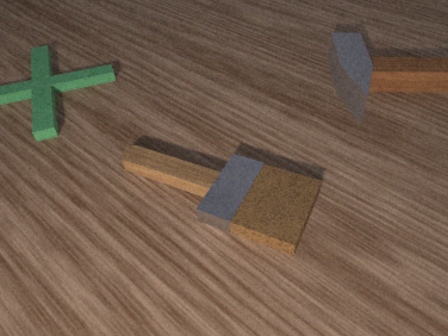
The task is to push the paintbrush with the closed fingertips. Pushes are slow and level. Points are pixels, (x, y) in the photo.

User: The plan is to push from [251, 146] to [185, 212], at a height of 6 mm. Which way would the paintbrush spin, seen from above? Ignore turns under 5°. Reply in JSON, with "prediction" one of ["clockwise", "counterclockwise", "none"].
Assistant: {"prediction": "counterclockwise"}
